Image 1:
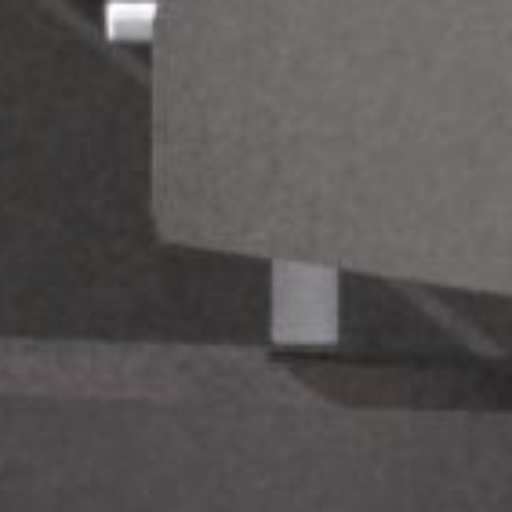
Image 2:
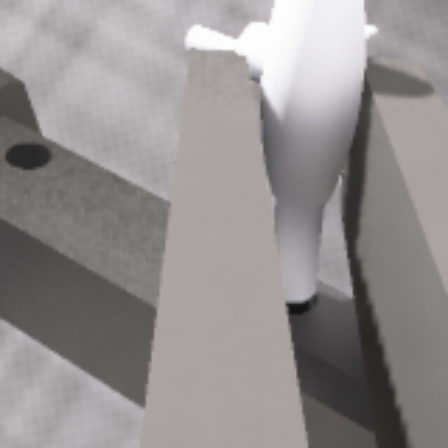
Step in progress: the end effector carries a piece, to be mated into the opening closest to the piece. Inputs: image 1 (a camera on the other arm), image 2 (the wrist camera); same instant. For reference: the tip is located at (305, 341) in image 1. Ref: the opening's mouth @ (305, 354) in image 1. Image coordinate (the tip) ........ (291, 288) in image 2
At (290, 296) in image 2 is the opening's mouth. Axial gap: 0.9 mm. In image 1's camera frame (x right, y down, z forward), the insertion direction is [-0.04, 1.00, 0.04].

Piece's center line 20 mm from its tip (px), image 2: (309, 103)
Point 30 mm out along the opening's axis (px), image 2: (319, 24)
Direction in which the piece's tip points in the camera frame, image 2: [-0.04, 0.93, 0.36]
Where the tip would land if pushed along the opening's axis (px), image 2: (290, 296)
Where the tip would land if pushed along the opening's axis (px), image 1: (304, 354)
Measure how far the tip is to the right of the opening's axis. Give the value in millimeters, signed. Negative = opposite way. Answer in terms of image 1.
0
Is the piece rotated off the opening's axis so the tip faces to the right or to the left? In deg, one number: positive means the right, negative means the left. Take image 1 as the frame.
3
